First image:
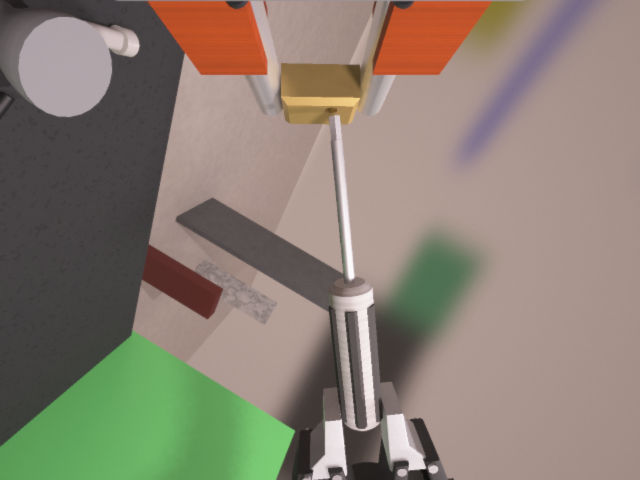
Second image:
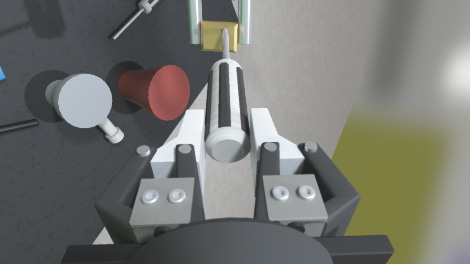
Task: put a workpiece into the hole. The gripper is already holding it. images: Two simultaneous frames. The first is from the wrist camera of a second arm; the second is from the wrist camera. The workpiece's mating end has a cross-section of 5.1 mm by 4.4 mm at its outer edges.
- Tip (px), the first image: (334, 115)
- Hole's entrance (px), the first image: (330, 110)
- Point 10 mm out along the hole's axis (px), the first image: (331, 133)
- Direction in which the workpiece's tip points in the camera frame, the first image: [-0.11, -0.97, -0.22]
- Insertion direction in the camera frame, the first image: [0.00, -1.00, 0.03]
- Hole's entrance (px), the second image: (224, 31)
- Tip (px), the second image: (225, 30)
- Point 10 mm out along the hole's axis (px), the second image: (222, 32)
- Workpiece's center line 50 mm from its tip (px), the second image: (225, 55)
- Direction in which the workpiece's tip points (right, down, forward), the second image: [-0.04, -0.64, 0.77]
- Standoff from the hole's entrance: 2.7 mm
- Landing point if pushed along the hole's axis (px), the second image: (225, 30)
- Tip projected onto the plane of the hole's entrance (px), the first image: (334, 109)
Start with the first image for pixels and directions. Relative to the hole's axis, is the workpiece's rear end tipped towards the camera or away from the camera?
Away
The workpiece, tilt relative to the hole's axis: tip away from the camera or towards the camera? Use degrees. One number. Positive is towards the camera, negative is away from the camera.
15
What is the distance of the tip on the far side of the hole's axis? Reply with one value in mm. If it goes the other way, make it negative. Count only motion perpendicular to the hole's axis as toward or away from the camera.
-0.8
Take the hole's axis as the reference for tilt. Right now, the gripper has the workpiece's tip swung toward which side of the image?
Left
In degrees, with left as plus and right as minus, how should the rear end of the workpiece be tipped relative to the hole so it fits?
+6°
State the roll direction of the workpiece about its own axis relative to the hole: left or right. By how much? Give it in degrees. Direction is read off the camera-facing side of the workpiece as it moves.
Hard to tell from this view: somewhere between 24° left and 13° right. A closer look or another angle would help.
